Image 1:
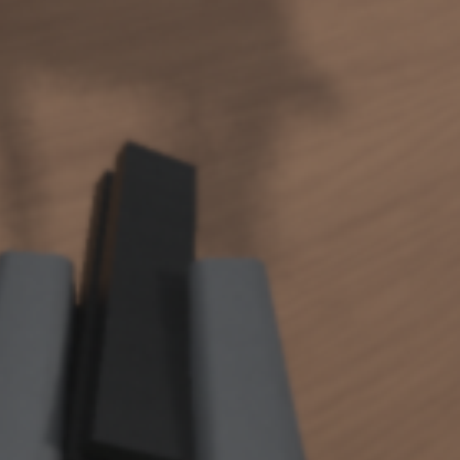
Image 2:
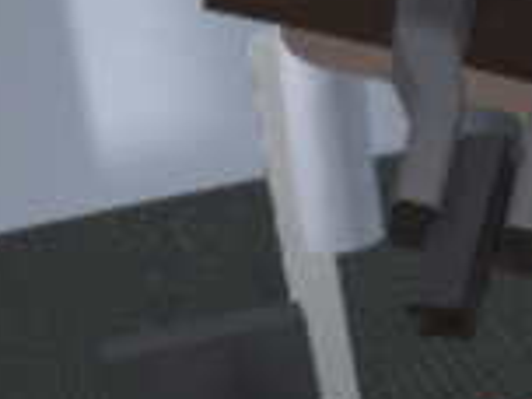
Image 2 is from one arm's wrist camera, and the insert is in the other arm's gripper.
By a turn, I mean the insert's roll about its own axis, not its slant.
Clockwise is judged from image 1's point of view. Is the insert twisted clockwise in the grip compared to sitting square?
Yes
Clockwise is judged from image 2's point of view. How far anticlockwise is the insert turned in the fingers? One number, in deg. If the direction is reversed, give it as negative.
25
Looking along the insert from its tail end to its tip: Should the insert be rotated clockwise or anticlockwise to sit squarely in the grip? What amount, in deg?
Anticlockwise, 25°
